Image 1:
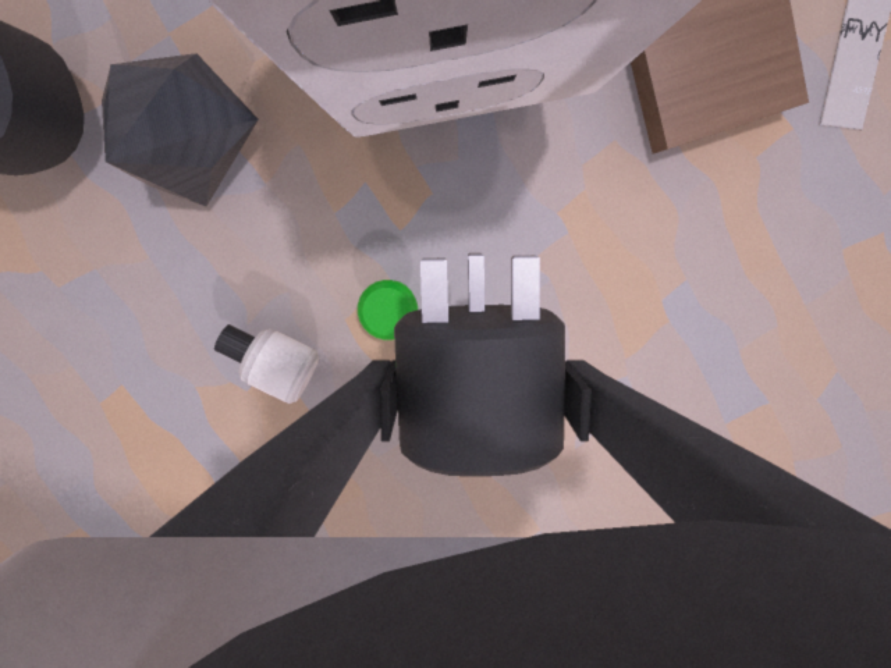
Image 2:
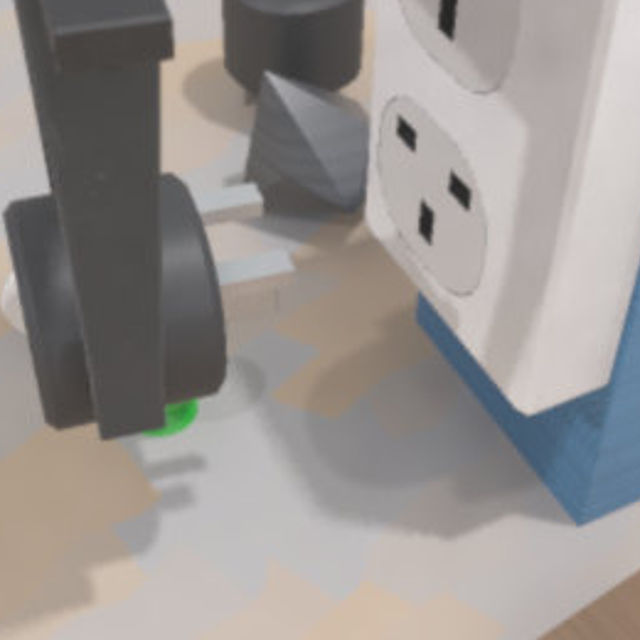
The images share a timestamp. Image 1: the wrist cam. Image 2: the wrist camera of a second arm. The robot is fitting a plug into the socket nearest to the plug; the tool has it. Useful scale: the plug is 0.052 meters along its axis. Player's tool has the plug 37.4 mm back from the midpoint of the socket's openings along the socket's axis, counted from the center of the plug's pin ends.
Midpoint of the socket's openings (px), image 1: (447, 99)
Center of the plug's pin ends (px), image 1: (477, 254)
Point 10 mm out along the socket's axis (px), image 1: (454, 143)
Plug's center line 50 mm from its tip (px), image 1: (480, 438)
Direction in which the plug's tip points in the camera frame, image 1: [-0.03, -0.98, -0.19]
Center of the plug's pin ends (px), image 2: (275, 266)
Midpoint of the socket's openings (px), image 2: (428, 196)
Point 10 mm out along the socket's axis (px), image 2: (388, 209)
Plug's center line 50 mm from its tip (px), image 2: (33, 316)
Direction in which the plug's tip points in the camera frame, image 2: [0.95, -0.19, 0.25]
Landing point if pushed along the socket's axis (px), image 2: (429, 216)
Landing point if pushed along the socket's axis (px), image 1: (451, 103)
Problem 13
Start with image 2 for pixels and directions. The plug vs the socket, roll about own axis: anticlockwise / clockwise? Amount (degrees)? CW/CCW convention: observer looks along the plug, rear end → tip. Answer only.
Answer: 0 degrees
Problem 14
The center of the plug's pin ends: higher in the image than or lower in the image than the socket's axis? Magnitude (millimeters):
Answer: Lower, 4.2 mm
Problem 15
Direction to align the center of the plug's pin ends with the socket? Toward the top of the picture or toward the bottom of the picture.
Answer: Up
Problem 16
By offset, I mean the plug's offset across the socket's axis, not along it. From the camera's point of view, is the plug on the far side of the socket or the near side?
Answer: The far side
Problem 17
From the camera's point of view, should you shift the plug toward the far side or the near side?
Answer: The near side
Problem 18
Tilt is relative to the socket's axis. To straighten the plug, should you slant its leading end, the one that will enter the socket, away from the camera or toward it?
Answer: away
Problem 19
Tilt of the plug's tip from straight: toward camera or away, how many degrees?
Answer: Toward, 6°
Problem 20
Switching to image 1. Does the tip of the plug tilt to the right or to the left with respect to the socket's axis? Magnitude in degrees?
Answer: Right, 8 degrees
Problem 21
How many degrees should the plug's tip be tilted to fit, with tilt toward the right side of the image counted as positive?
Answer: -8°
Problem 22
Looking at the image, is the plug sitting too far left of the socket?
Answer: No
